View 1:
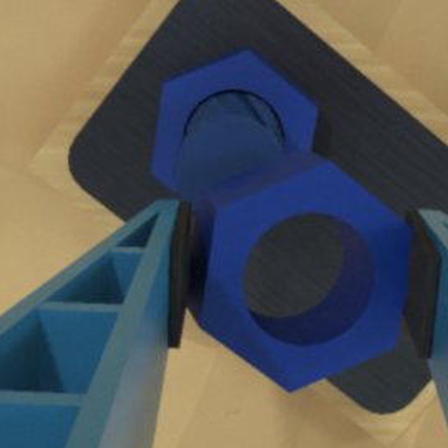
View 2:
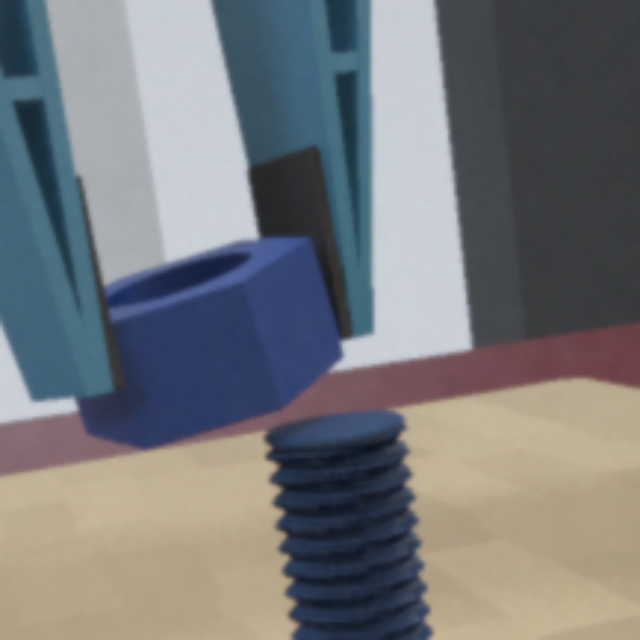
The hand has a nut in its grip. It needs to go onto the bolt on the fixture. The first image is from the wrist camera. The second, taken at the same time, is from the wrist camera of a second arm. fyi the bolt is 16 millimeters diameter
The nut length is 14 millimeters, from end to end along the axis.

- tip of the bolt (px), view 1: (230, 173)
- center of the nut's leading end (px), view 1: (283, 257)
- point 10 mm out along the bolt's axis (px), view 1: (229, 184)
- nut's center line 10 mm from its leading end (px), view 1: (301, 273)
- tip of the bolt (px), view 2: (333, 423)
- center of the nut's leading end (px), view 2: (215, 398)
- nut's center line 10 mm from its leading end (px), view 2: (186, 311)
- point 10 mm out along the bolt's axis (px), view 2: (320, 329)
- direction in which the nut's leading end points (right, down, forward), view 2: [0.29, 0.88, 0.37]
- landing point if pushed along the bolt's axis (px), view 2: (221, 433)
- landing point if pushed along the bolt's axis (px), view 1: (282, 250)
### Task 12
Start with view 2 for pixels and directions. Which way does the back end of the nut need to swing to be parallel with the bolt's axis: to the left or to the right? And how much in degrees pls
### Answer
right, 9 deg
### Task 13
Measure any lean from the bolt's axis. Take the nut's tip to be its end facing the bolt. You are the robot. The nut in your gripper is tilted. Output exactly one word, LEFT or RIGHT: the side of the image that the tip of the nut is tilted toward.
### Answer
RIGHT
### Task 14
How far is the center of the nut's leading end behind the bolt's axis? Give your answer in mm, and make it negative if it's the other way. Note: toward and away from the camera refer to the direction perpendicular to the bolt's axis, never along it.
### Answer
4
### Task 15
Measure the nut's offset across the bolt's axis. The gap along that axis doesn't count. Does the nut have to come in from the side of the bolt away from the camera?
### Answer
Yes
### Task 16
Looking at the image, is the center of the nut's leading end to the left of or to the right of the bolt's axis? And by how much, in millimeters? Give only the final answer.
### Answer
left, 12 mm
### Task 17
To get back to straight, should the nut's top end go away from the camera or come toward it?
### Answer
Away
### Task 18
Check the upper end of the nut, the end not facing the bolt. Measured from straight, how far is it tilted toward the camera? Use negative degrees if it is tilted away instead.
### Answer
8°
